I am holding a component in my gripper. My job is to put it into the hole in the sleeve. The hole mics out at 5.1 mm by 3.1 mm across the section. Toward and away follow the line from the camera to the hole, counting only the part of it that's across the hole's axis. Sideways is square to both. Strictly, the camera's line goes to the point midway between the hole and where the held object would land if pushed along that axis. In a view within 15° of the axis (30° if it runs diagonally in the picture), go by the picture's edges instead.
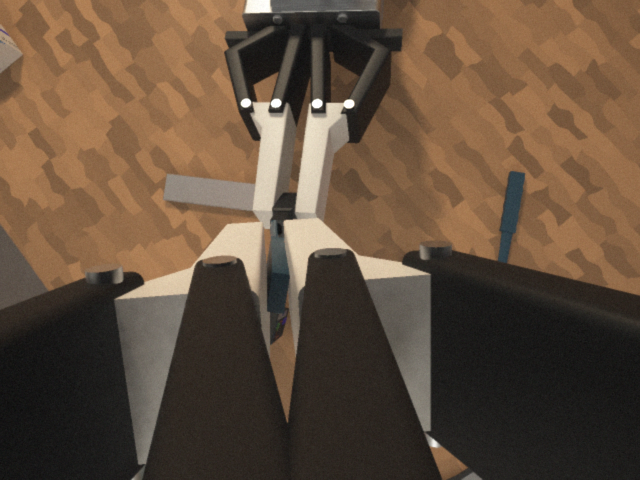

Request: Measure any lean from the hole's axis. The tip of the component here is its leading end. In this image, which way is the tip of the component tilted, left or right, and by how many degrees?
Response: Left, 5.6 degrees
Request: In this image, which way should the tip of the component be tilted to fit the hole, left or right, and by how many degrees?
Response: Right, 5.6 degrees
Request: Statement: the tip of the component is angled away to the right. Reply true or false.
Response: false
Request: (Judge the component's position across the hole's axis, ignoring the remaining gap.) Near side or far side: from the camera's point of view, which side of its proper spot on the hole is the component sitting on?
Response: Near side
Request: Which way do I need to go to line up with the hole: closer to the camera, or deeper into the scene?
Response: Deeper into the scene.
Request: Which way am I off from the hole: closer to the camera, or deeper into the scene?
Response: Closer to the camera.
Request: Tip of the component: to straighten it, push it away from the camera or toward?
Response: Toward
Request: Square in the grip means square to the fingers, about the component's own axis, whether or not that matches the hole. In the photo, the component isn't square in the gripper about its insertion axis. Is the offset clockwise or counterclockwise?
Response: Clockwise
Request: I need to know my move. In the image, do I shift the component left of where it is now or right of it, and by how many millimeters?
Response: Right of it, 2 mm
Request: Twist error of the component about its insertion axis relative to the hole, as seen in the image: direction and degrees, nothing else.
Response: clockwise 12.6°
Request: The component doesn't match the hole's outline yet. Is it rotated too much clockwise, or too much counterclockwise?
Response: It's rotated too much clockwise.
